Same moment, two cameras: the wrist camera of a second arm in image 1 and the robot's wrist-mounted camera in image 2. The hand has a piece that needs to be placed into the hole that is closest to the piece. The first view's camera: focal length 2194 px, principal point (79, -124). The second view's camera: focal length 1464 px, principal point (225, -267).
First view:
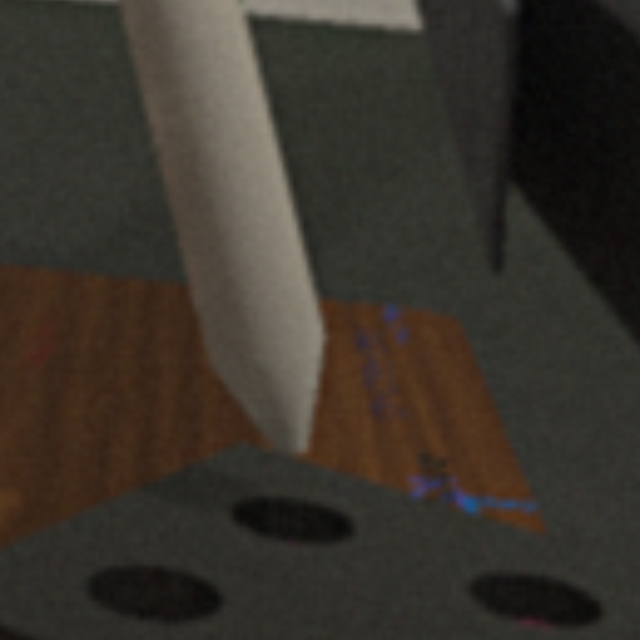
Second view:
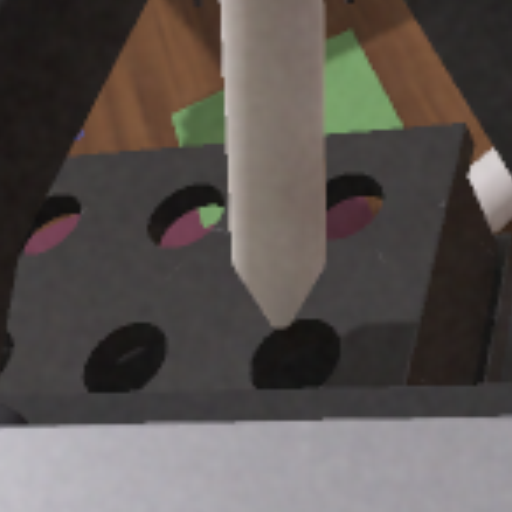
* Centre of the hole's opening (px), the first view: (292, 520)
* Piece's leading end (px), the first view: (292, 451)
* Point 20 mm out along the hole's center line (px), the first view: (310, 356)
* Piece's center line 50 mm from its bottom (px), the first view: (189, 41)
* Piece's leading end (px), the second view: (280, 319)
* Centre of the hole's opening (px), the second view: (295, 358)
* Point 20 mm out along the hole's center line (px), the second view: (245, 265)
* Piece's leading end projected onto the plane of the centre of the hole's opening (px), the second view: (300, 356)
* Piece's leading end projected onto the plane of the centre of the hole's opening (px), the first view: (285, 518)

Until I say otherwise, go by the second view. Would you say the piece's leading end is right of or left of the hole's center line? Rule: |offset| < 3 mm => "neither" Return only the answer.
neither

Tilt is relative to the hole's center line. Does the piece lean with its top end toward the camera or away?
toward

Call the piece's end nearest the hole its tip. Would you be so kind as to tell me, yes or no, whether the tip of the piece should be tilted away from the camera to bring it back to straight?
No

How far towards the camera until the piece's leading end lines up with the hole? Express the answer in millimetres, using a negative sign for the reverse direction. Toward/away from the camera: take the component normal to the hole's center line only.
-0.3

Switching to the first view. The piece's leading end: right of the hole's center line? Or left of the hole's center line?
Left
